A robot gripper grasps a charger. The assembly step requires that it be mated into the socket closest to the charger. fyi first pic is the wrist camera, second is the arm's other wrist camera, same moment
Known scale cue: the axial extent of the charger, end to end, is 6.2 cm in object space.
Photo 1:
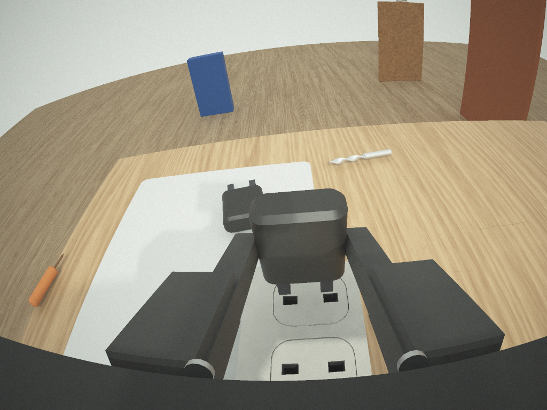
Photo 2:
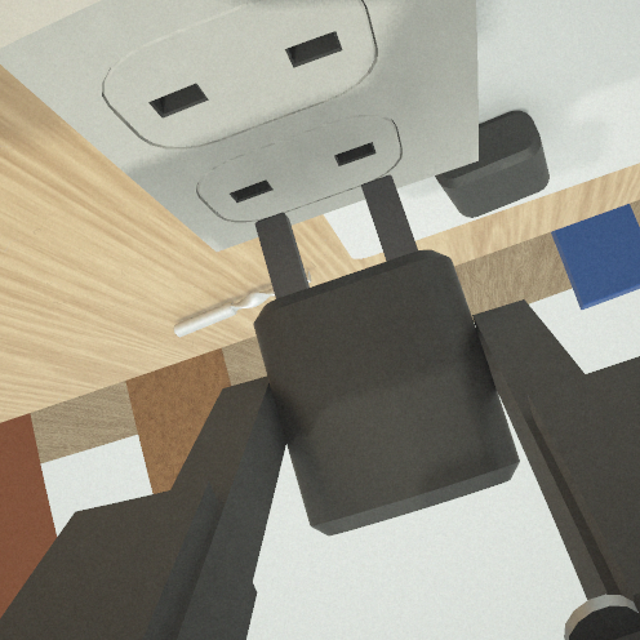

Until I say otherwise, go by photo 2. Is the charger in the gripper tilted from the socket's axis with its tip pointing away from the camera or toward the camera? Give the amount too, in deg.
0°

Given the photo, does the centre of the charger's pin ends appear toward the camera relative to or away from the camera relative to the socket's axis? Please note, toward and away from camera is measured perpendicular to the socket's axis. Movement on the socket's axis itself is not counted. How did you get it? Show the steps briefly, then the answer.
Photo 2: tip at [323, 200], socket at [303, 172]
Photo 1: tip at [305, 290], socket at [310, 299]
Let g be the gap along the axis, d the offset away from photo 2's camera, and s the offset to the right in photo 2
s ≈ 2.3 mm
In photo 2 it looks 6.4 mm out along the axis: 0.91 g + 0.42 d = 6.4
In photo 1 it looks 4.6 mm out along the axis: 0.54 g + 0.84 d + 0.09 s = 4.6
Solving: g = 6.6 mm, d = 1.0 mm
=> Away
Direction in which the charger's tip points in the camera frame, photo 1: [0.13, 0.76, 0.64]
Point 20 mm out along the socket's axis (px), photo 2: [331, 264]
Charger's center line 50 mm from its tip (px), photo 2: [401, 447]
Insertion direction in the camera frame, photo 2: [-0.28, -0.92, 0.29]
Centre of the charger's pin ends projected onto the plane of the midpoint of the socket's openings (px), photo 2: [314, 171]
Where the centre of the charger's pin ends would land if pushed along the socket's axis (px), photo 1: [306, 297]
